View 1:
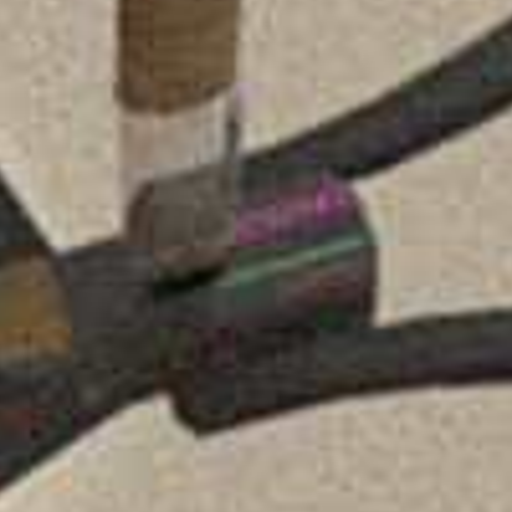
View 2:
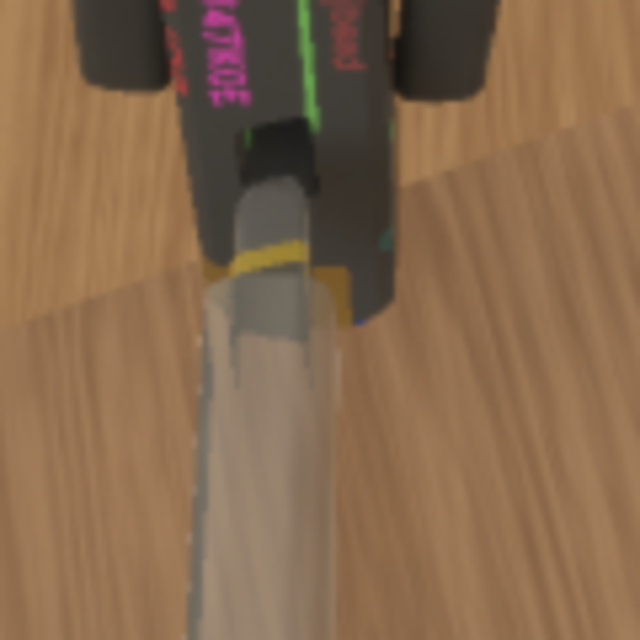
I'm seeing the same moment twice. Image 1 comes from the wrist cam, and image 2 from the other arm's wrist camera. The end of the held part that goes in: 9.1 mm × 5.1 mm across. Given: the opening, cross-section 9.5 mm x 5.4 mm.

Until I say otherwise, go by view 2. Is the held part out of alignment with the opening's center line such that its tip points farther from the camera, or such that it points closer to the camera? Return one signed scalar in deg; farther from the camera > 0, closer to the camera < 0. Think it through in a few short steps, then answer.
If it were straight, the held part would be seen about 53° from end-on
It's seen about 49° from end-on
Its rear end leans 53 - 49 = 4° closer to the camera, so its tip points farther from the camera
=> 4

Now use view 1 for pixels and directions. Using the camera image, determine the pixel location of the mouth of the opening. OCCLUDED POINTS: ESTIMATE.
[177, 271]

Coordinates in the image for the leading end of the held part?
[174, 259]

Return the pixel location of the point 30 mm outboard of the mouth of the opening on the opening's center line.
[156, 162]

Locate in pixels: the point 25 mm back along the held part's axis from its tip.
[176, 168]

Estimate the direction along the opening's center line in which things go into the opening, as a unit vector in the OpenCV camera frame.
[0.08, 0.46, 0.88]

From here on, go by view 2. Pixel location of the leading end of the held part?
[275, 201]

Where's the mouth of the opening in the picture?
[277, 160]

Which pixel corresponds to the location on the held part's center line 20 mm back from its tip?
[268, 430]

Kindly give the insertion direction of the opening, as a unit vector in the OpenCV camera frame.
[0.03, -0.80, 0.59]

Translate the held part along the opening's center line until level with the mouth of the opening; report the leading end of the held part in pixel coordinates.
[277, 161]

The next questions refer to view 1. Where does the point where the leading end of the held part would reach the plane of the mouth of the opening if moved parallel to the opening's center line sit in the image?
[176, 271]

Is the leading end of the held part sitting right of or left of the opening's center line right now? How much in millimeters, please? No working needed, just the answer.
0.1 mm left
